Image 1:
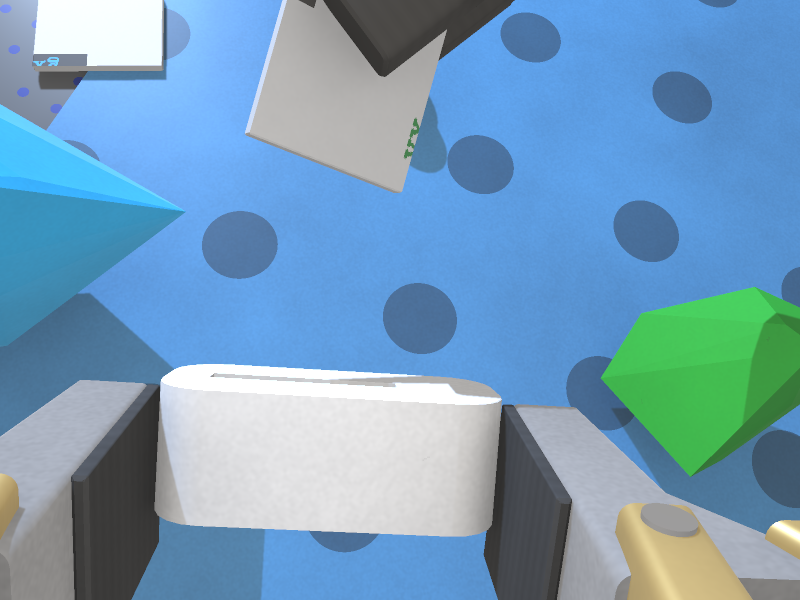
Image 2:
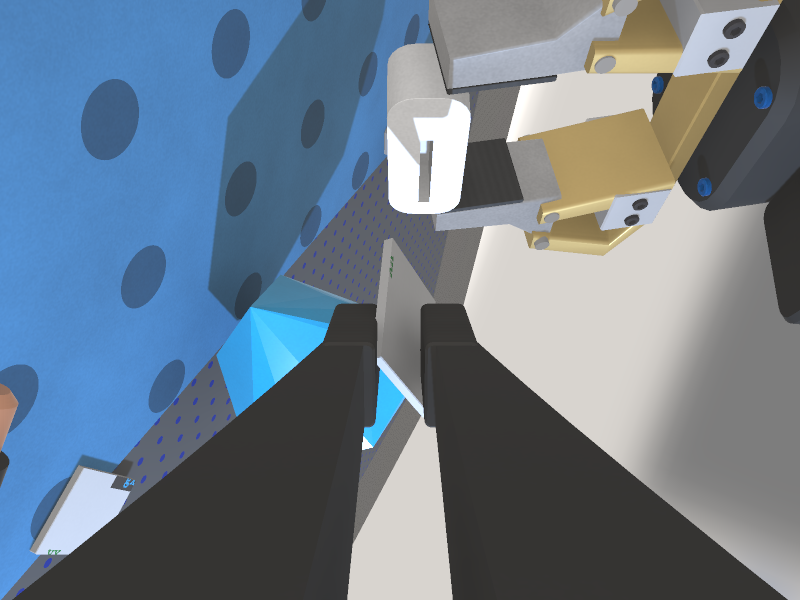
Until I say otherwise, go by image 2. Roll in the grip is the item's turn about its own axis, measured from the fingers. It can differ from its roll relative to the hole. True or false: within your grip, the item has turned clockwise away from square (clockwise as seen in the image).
False

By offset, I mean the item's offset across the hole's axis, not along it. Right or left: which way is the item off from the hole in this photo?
It's off to the left.

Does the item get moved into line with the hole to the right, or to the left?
right

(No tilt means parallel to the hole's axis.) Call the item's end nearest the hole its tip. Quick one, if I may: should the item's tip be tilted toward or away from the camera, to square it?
Toward

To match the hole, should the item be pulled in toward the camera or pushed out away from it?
Pushed out

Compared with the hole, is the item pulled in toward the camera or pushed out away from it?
Pulled in

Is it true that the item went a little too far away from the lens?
No

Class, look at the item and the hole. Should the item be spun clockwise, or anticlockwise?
clockwise

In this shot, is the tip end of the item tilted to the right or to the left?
It's tilted to the right.
